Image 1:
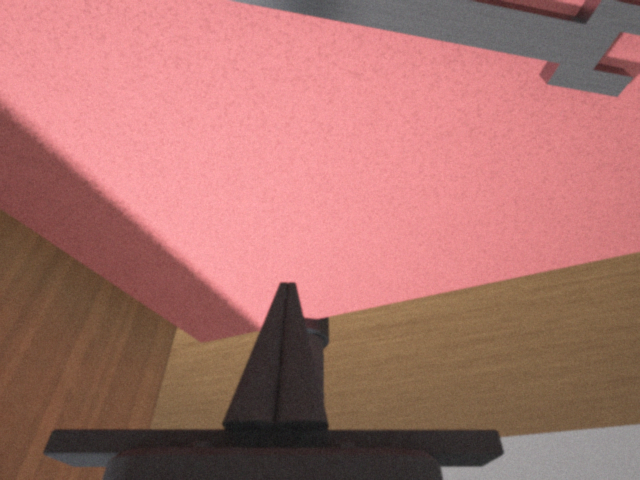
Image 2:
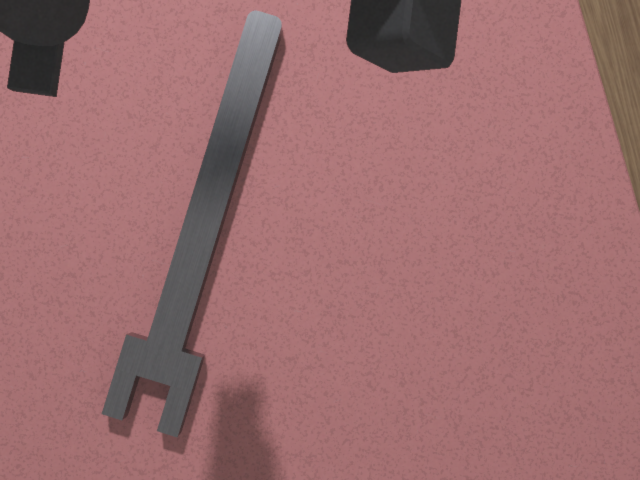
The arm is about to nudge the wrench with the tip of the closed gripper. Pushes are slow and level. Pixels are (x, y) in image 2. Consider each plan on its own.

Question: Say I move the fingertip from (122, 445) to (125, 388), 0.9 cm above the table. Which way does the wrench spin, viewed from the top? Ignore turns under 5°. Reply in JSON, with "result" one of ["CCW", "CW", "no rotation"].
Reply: {"result": "no rotation"}

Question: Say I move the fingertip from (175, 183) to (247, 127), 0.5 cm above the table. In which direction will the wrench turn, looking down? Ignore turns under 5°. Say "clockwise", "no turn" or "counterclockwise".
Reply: clockwise

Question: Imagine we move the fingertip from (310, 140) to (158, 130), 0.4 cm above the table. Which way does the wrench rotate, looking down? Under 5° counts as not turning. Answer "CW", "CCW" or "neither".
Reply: CCW
